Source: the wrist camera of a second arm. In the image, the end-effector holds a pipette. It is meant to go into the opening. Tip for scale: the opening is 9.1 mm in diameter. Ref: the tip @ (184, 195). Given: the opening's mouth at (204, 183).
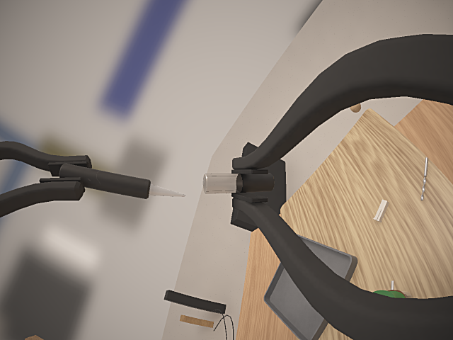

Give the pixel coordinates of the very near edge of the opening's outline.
(206, 183)
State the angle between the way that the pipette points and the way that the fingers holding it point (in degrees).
11.8 degrees
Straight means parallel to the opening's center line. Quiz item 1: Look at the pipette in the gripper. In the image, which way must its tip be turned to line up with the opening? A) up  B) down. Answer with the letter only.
A
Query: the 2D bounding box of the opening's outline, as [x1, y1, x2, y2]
[203, 175, 206, 191]
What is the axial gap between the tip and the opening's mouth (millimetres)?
12 mm
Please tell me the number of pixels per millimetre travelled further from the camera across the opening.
0.3
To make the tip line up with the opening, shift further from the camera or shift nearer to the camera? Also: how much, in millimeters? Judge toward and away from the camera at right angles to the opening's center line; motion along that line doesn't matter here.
Can't tell exactly from this view: somewhere between 1 mm nearer and 12 mm further. A closer look or another angle would help.
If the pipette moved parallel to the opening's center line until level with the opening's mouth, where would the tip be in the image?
(205, 195)
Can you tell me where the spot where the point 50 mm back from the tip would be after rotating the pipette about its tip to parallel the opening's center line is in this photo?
(98, 196)
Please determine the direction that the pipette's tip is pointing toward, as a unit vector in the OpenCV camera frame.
[0.94, 0.18, 0.30]
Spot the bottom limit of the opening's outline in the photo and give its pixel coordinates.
(204, 191)
